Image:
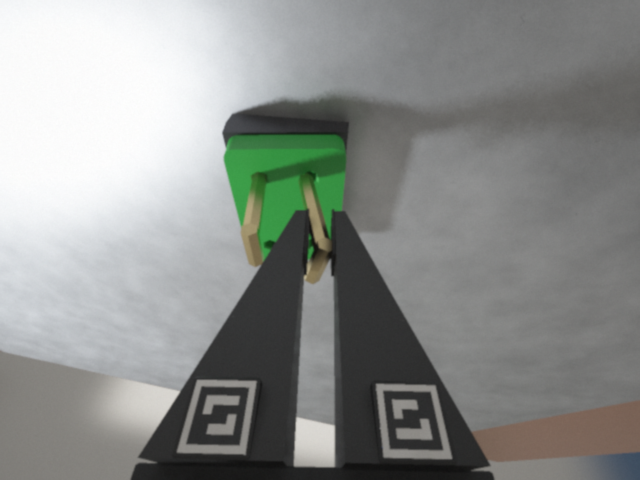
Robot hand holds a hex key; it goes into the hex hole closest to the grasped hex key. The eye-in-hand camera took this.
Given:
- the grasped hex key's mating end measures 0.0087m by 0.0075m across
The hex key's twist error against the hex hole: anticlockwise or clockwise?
The twist error is clockwise.

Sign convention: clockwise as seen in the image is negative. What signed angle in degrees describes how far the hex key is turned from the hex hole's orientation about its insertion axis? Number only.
-17

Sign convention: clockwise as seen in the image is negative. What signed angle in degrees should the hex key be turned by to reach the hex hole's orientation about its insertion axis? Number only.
17

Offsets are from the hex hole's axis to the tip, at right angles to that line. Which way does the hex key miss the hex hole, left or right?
left

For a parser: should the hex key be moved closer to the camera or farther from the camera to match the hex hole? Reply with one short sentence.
It should be moved farther from the camera.

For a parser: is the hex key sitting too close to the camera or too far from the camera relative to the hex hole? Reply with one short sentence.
It is too close to the camera.

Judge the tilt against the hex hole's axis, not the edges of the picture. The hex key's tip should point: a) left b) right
b

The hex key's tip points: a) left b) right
a

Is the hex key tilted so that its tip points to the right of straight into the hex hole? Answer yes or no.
no
